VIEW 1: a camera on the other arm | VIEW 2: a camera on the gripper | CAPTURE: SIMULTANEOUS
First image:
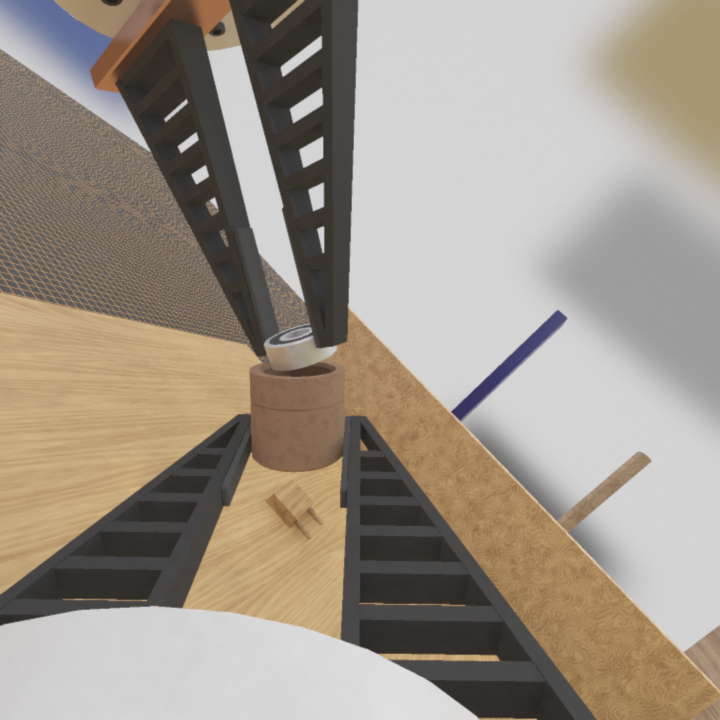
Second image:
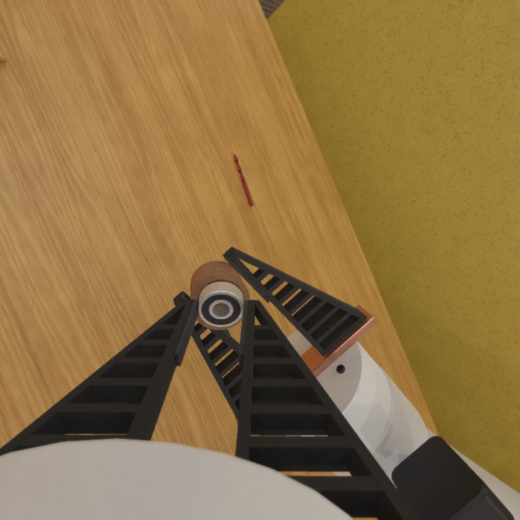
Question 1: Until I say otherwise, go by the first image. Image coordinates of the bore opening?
(297, 368)
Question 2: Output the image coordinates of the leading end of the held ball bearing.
(304, 356)
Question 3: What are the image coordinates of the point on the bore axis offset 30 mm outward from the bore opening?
(296, 251)
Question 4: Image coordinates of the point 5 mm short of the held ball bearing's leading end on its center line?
(298, 339)
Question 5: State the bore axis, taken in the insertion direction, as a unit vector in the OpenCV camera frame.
[-0.02, 0.98, 0.19]
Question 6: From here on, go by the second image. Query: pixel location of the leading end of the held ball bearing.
(221, 299)
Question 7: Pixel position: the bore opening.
(220, 302)
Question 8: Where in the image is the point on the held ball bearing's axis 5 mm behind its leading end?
(221, 307)
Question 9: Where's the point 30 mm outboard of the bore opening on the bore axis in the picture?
(229, 334)
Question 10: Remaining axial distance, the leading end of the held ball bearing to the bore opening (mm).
3 mm
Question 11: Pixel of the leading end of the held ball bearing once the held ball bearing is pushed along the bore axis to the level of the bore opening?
(220, 297)
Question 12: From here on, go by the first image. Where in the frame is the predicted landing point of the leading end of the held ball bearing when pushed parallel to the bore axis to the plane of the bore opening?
(304, 367)
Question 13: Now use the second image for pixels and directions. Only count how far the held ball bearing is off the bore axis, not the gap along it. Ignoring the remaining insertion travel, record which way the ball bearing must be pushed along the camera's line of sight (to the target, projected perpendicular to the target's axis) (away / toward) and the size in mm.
Away, 2 mm
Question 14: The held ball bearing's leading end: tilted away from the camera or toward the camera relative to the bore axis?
toward
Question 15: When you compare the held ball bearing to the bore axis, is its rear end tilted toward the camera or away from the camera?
away
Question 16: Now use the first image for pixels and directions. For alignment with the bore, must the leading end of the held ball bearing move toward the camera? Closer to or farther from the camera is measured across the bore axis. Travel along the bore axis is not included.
yes
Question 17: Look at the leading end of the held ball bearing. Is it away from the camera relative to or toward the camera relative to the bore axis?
away
